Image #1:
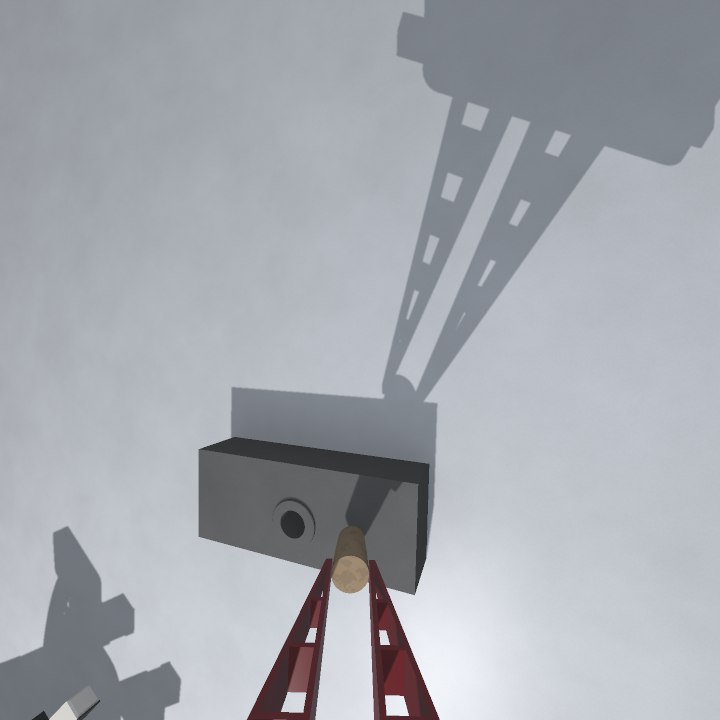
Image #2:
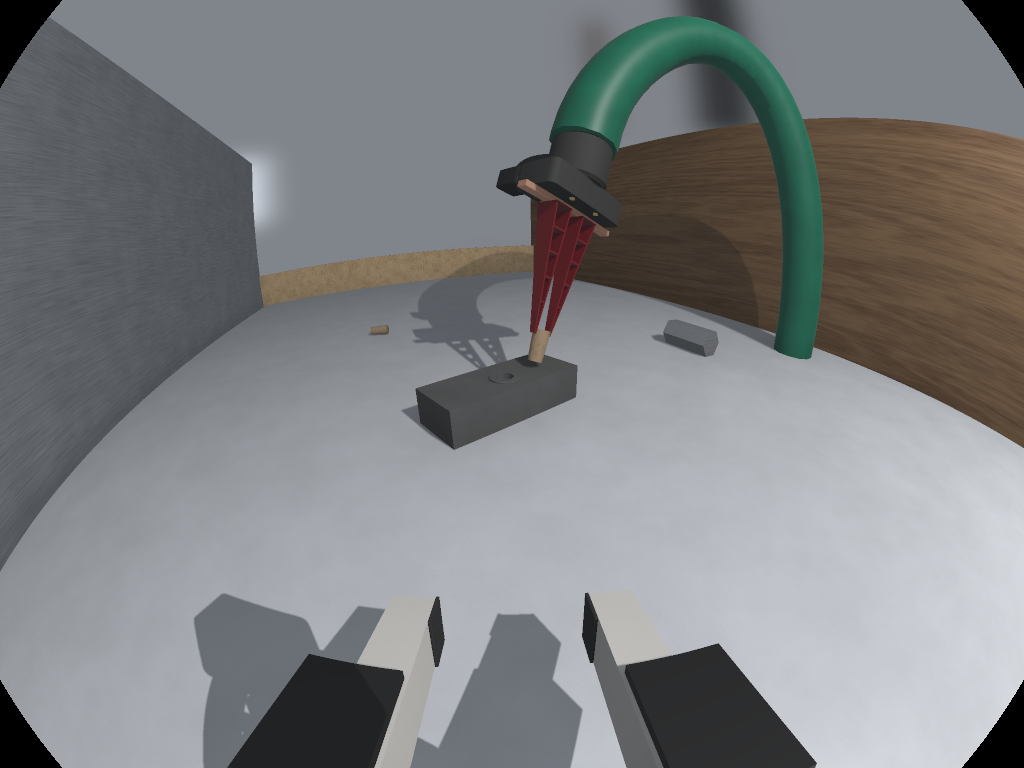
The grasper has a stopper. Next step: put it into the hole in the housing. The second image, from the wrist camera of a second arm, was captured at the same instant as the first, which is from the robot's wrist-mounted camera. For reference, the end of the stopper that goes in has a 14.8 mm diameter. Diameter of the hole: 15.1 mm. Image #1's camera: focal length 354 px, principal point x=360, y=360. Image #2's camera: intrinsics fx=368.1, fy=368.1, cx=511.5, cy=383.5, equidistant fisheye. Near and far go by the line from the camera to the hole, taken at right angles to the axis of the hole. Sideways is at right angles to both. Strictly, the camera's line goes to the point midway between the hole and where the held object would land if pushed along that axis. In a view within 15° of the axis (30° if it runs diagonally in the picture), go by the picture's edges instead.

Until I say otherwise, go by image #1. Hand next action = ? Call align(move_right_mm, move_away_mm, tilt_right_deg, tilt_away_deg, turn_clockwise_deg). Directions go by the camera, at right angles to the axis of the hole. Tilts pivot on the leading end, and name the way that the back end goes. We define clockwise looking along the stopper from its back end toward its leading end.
align(-26.5, 24.2, -15, 15, 0)
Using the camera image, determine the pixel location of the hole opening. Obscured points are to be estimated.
x=292, y=524
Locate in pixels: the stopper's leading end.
x=351, y=539
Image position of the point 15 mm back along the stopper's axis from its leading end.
x=350, y=556
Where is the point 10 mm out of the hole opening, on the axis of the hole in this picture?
x=282, y=533
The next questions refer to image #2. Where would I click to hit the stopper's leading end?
x=534, y=361
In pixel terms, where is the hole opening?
x=504, y=376
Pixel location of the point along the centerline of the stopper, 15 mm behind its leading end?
x=538, y=344
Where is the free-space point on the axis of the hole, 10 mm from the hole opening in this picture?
x=504, y=364
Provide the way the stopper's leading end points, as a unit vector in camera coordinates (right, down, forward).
[-0.23, 0.97, 0.13]
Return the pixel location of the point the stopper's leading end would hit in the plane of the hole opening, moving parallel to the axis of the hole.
x=534, y=365
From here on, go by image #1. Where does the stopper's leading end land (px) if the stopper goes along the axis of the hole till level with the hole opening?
x=354, y=535
